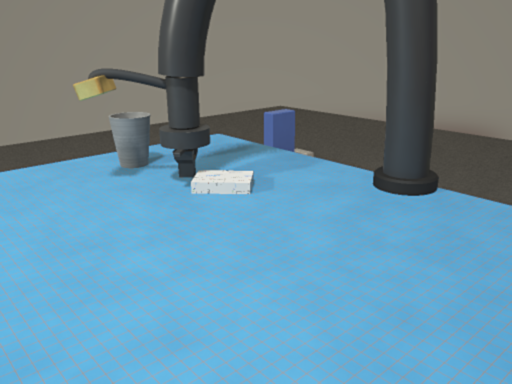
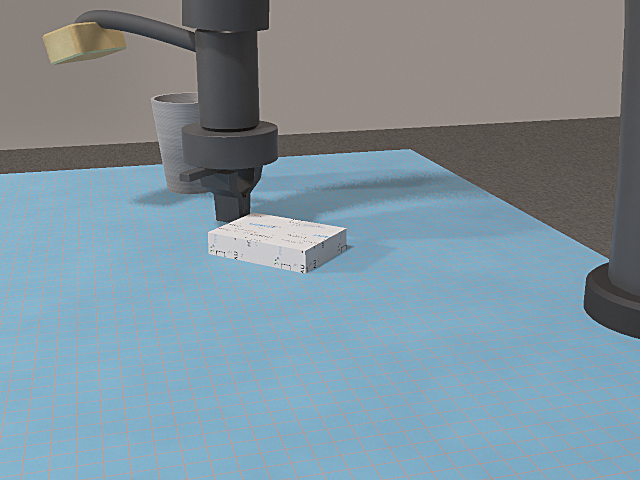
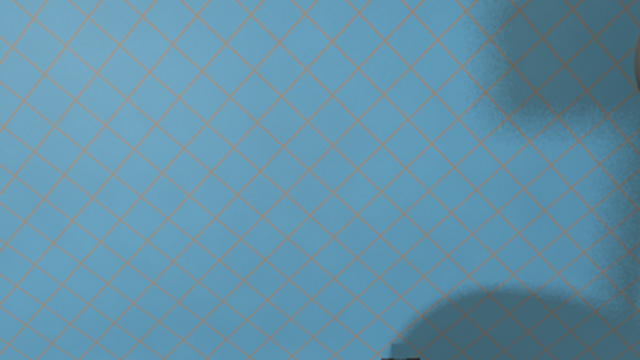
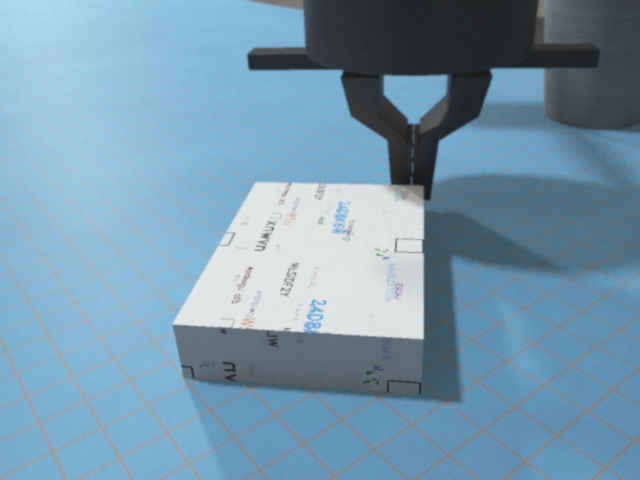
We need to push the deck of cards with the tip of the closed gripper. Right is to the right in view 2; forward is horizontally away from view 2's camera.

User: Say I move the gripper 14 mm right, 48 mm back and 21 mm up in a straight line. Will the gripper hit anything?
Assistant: Yes
